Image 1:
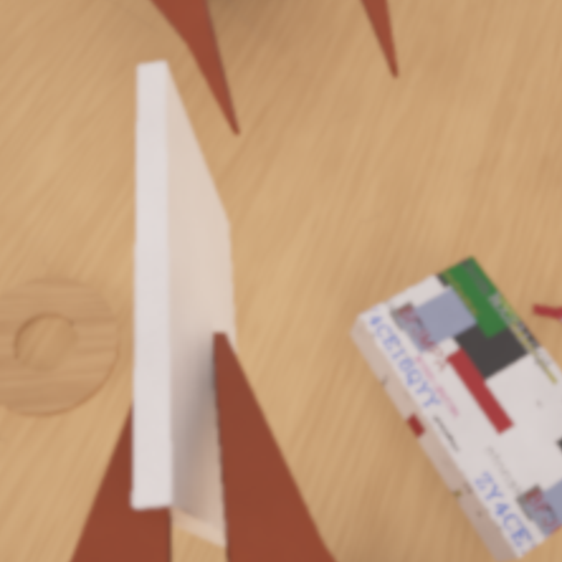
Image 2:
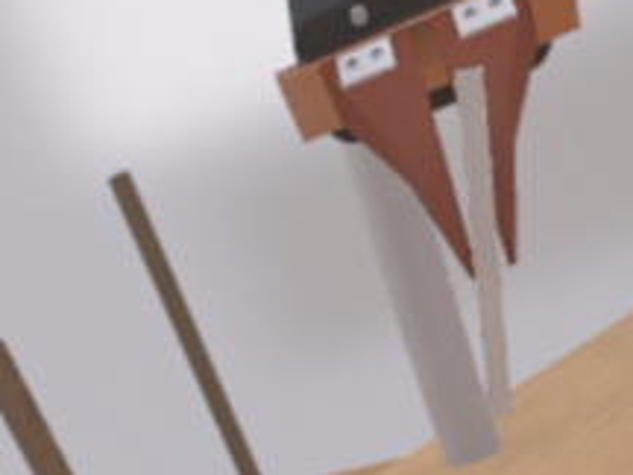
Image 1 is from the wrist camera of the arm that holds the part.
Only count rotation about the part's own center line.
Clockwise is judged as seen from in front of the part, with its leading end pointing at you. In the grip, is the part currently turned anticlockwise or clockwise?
clockwise
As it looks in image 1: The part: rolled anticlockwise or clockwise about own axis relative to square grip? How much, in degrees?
12 degrees anticlockwise
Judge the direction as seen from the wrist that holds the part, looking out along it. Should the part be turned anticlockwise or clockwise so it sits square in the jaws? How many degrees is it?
12 degrees clockwise
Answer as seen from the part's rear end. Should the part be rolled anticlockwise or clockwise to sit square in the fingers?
clockwise
